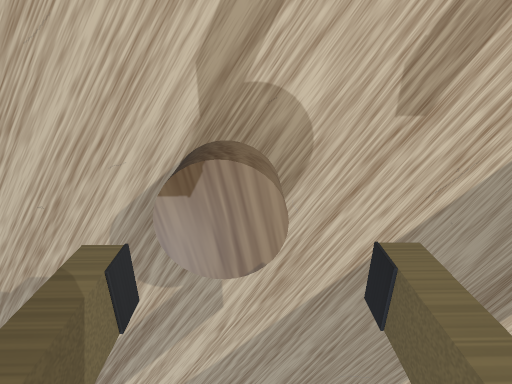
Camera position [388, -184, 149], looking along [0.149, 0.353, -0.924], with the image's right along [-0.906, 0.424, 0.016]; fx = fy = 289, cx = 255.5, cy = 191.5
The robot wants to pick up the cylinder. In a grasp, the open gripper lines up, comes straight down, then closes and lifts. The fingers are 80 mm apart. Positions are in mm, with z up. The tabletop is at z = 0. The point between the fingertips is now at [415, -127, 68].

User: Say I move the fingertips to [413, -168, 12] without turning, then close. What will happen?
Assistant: A finger catches its edge, and pushes it aside.

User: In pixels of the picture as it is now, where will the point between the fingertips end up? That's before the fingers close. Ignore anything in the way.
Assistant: [216, 129]

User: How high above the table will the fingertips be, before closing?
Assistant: 12 mm

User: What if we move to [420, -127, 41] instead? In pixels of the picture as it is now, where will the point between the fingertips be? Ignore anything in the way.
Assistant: [242, 235]

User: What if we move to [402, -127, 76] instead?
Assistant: [289, 272]
